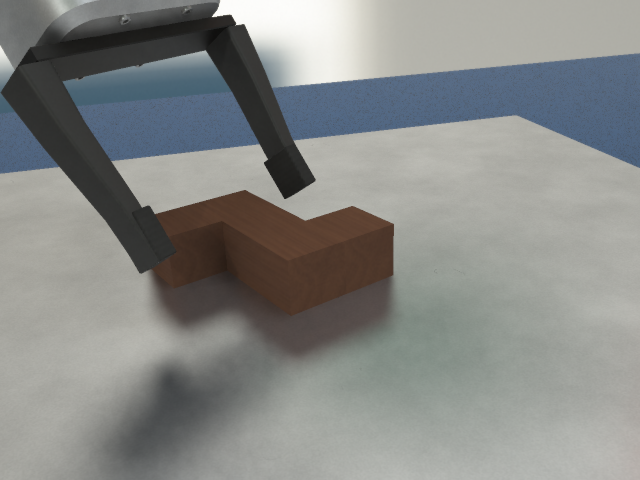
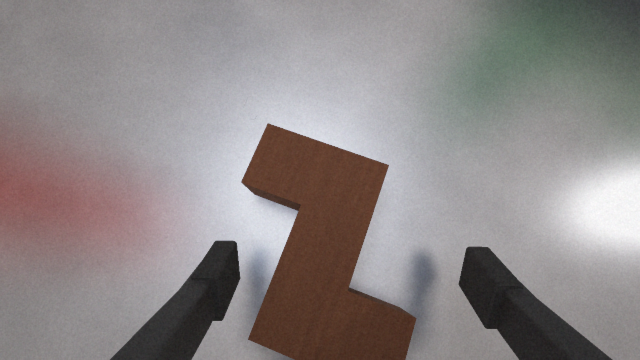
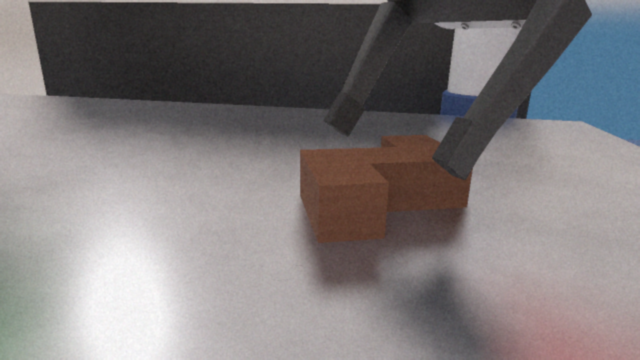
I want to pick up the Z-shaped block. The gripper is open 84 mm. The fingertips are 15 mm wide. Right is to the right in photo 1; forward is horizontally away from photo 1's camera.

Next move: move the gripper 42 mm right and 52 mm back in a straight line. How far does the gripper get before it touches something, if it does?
About 31 mm
